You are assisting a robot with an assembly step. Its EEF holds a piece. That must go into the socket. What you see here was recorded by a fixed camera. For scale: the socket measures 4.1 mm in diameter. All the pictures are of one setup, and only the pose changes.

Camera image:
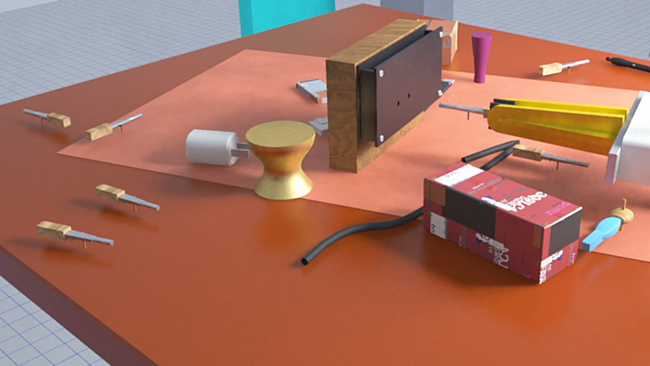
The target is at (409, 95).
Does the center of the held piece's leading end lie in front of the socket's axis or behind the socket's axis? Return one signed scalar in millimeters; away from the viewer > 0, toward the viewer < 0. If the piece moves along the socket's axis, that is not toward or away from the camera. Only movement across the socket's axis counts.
0

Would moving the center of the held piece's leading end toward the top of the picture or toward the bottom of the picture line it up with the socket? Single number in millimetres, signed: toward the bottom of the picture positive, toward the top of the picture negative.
-4

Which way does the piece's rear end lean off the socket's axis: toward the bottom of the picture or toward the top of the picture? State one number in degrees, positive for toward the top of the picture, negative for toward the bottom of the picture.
0

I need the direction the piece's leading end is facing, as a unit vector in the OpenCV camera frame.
[-0.89, -0.18, 0.42]

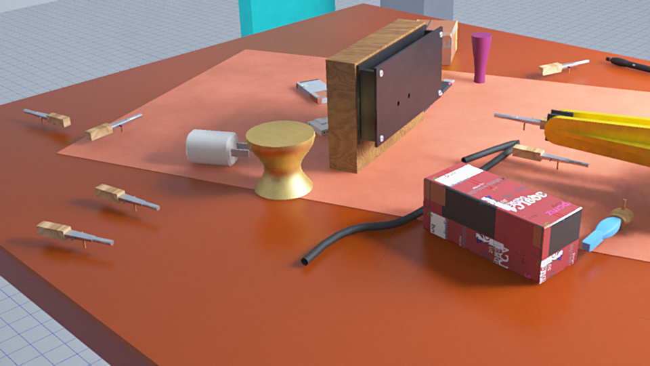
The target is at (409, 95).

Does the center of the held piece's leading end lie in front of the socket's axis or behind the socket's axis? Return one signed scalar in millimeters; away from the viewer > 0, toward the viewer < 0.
8

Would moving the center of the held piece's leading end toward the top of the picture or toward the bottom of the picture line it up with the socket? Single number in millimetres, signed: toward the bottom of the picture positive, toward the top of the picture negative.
-5

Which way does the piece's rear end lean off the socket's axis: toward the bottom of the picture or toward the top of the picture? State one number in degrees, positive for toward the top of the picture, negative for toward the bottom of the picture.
-1

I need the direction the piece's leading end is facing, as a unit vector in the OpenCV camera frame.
[-0.87, -0.20, 0.45]

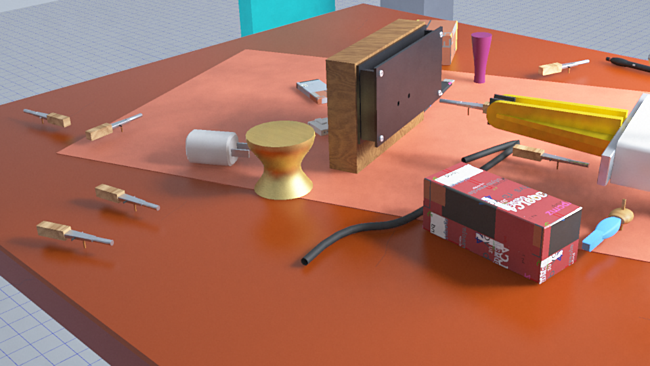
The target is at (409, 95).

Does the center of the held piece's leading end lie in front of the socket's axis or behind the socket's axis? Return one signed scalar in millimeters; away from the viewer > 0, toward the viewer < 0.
0

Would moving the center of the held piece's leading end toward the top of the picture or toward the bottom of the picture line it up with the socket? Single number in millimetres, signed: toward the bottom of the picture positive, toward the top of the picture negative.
0

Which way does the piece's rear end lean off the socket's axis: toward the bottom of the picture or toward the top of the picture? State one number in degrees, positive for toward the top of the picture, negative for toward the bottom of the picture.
0

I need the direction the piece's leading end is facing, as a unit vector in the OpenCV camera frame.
[-0.87, -0.18, 0.47]

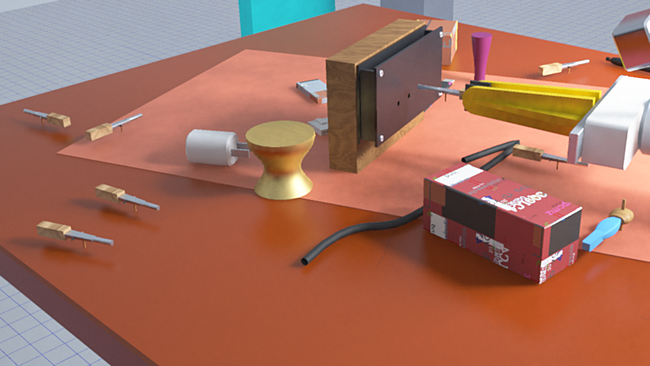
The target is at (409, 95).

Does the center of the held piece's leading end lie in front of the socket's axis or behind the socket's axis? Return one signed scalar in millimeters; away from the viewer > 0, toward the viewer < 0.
-3

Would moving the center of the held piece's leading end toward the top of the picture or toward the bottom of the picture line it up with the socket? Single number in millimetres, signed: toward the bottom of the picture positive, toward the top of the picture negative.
8

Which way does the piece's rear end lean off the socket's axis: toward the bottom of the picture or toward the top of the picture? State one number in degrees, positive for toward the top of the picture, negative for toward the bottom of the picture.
-1

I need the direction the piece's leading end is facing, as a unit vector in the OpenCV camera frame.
[-0.85, -0.20, 0.48]

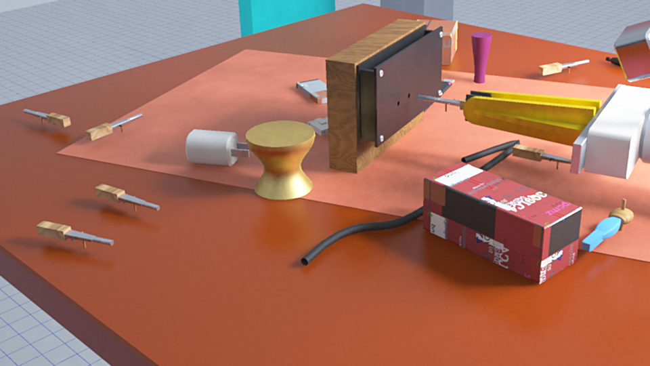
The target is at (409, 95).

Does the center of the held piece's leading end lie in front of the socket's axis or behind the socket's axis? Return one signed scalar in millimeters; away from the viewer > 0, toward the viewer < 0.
0

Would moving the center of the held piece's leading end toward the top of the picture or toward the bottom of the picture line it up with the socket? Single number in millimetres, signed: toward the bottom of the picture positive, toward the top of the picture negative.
0

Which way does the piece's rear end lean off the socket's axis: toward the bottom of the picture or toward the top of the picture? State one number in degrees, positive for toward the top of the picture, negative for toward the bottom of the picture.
0

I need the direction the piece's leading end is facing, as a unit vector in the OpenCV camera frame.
[-0.87, -0.19, 0.46]
